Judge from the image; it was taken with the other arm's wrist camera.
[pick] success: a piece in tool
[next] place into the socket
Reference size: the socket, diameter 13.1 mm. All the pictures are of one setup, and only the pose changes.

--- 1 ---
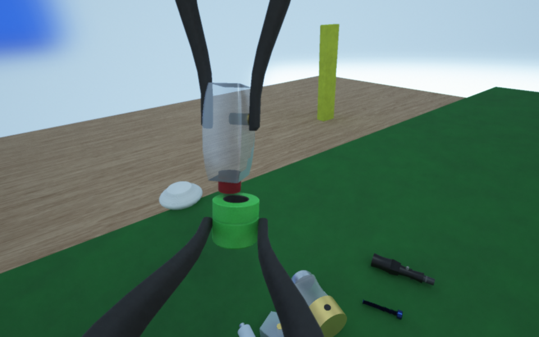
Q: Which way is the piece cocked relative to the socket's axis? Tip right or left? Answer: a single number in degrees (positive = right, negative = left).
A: 0
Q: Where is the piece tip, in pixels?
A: (229, 190)
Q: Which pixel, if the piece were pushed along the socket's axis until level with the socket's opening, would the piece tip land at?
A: (229, 194)
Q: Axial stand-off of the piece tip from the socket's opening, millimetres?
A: 2.2 mm

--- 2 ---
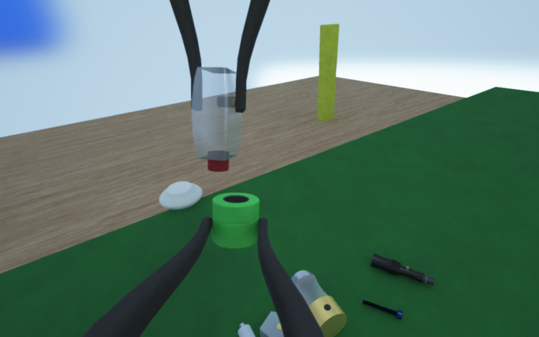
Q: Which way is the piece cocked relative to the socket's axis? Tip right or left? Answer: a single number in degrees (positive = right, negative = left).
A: 0
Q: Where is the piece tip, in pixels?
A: (218, 169)
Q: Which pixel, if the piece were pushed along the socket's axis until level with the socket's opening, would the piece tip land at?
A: (218, 187)
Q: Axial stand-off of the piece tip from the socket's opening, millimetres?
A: 11.4 mm

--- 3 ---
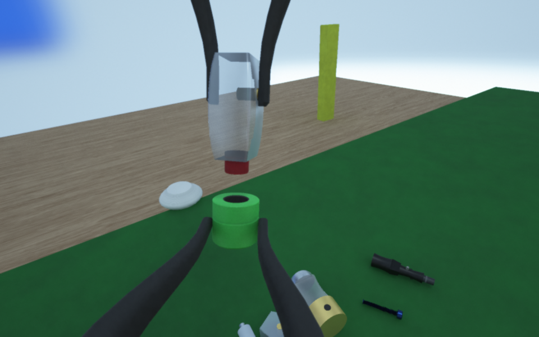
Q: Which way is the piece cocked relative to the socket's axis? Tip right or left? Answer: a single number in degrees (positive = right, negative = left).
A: 0
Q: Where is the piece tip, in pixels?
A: (236, 172)
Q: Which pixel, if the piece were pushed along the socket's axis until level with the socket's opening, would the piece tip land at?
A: (236, 198)
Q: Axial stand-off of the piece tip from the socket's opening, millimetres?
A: 15.0 mm

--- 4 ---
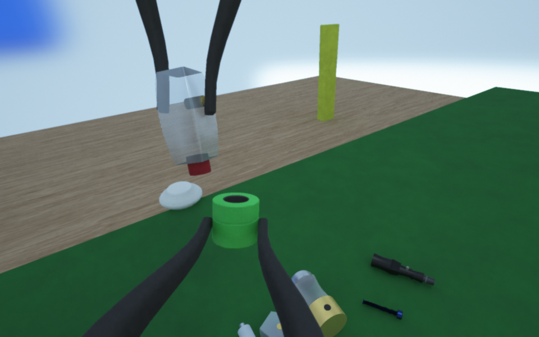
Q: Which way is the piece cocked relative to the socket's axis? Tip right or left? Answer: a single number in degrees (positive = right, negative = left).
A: +11
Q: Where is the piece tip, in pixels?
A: (200, 173)
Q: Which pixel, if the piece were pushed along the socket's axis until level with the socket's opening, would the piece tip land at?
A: (200, 189)
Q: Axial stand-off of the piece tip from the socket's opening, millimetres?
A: 9.9 mm

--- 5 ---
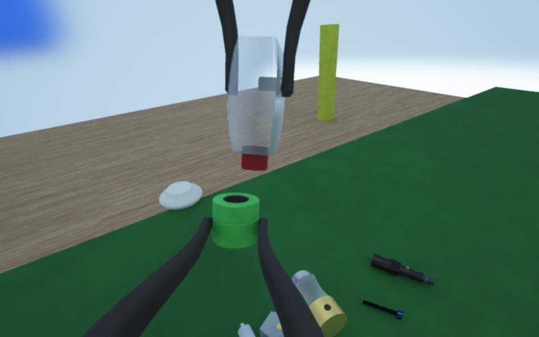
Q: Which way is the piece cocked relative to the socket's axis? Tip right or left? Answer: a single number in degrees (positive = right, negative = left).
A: -2
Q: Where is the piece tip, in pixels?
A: (254, 168)
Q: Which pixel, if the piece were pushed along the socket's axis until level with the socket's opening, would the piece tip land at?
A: (252, 207)
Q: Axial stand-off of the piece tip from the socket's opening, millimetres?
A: 19.6 mm

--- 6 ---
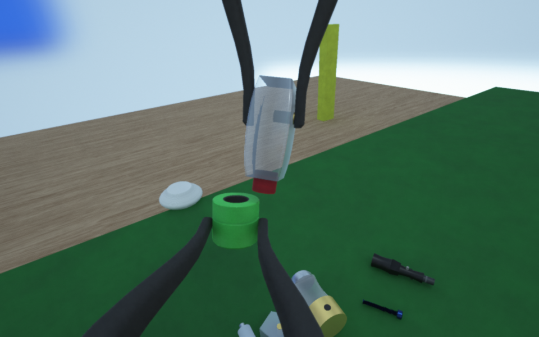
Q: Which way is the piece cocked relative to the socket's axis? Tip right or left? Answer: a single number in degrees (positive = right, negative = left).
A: -6
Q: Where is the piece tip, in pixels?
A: (263, 191)
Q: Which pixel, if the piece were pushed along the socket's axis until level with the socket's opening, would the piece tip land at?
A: (263, 200)
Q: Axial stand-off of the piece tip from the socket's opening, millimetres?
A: 5.1 mm

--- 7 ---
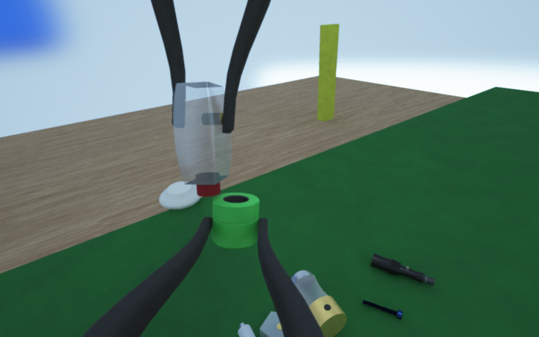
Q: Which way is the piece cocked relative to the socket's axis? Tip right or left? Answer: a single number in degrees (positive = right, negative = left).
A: +4
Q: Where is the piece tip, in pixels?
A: (208, 193)
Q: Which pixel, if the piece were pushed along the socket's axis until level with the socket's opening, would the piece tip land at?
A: (208, 196)
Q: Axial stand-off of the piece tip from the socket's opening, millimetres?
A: 1.5 mm
